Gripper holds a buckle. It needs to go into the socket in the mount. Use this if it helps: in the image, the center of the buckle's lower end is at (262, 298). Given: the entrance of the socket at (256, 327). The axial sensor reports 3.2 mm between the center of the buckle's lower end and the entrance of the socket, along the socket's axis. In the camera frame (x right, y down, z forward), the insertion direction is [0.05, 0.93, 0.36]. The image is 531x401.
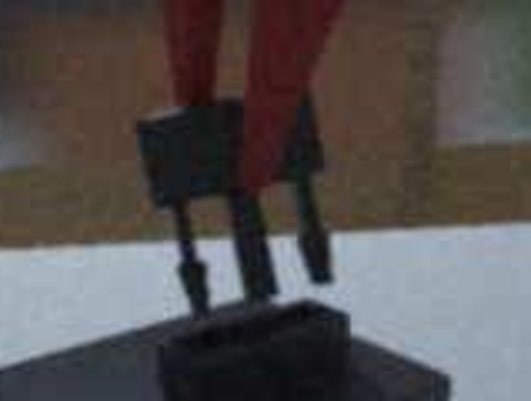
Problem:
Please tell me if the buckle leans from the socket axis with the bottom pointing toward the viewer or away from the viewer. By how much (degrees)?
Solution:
Toward, 14.2°
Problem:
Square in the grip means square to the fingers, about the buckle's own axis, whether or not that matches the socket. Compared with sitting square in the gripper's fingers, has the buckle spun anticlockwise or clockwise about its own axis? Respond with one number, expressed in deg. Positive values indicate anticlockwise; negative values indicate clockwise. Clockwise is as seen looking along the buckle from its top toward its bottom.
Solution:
-25.1
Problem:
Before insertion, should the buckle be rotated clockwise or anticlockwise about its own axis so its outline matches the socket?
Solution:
Anticlockwise
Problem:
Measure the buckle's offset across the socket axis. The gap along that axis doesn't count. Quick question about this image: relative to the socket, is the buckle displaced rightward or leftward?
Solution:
It's displaced rightward.
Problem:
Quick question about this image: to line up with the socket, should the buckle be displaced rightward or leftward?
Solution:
It should be displaced leftward.
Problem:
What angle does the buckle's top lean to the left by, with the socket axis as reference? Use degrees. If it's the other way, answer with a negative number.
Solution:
+11.0
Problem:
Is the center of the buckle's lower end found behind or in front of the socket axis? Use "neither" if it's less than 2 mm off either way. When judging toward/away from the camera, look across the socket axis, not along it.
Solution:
Behind
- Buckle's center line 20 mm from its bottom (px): (241, 205)
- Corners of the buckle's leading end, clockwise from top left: (192, 313), (325, 281), (334, 283), (196, 316)
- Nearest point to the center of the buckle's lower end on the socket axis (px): (255, 312)
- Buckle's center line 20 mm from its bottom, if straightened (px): (260, 205)
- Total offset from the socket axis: 8 mm
